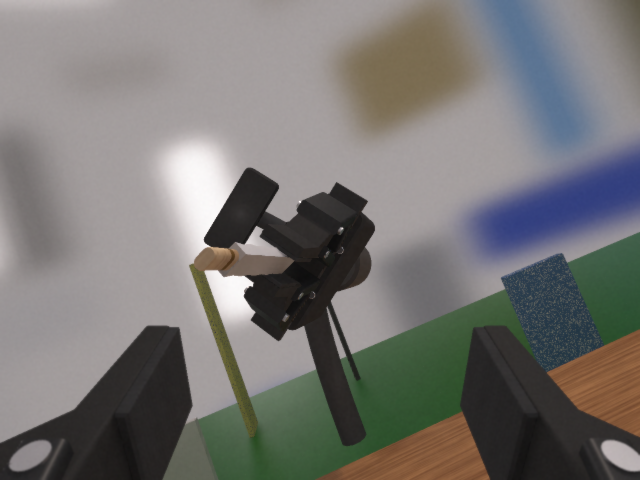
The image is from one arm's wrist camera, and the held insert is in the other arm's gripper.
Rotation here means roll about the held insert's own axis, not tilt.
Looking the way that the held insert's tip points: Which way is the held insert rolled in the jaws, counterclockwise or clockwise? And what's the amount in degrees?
Counterclockwise, 13°
